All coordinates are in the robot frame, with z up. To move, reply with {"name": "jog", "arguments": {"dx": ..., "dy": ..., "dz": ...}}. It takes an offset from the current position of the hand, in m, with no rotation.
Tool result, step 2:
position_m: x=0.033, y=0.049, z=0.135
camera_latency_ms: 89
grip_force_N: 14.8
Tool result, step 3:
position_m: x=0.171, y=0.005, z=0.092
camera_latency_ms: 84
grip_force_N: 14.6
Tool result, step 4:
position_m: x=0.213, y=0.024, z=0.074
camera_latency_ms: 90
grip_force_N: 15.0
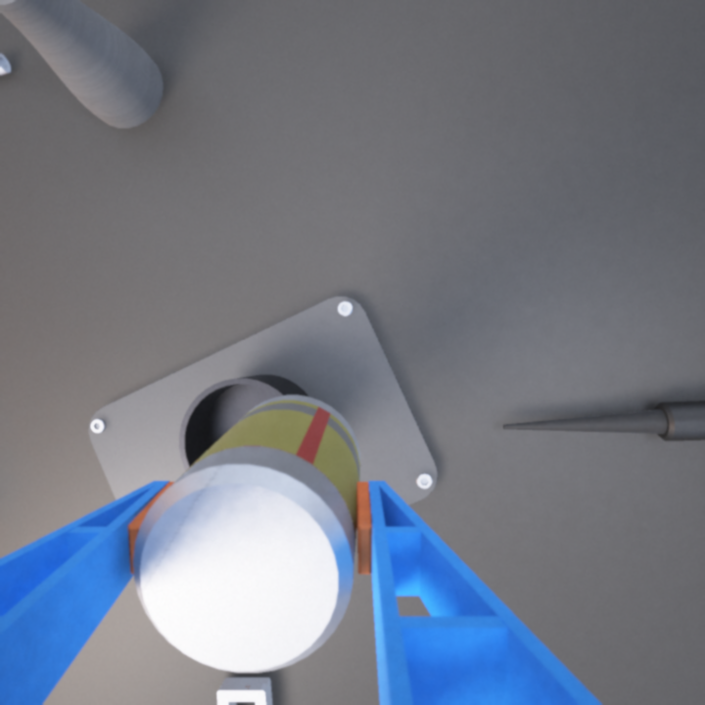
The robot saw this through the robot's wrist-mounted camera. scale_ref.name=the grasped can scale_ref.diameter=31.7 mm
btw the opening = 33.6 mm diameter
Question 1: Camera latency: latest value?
90 ms

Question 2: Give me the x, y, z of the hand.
x=0.213, y=0.024, z=0.074
